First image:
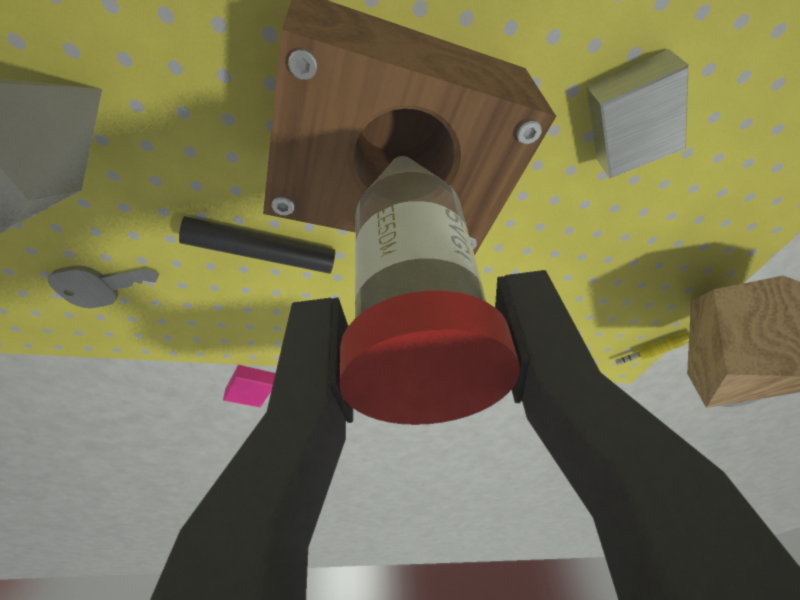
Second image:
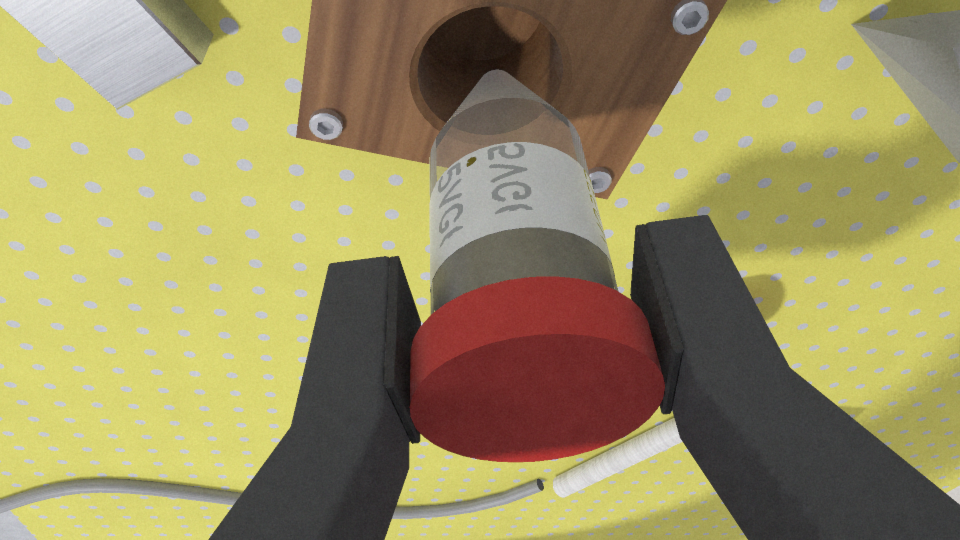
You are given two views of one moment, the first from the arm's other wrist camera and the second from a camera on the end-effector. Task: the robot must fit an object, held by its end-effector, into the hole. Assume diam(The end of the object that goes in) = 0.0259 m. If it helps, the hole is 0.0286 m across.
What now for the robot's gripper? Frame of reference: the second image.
It's lined up and straight, so slide it straight in.

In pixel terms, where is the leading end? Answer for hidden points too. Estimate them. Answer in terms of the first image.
(402, 166)

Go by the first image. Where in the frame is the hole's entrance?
(404, 161)

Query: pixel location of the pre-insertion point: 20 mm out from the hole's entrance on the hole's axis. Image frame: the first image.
(410, 204)

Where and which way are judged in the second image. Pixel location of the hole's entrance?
(491, 80)

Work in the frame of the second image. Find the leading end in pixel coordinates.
(496, 84)

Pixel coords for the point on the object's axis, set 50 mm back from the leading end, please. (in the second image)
(521, 284)

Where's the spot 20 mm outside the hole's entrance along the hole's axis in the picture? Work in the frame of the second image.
(498, 145)

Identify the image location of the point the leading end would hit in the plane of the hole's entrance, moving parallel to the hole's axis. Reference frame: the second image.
(495, 78)

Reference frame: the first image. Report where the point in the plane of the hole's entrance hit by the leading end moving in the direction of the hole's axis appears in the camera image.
(401, 162)
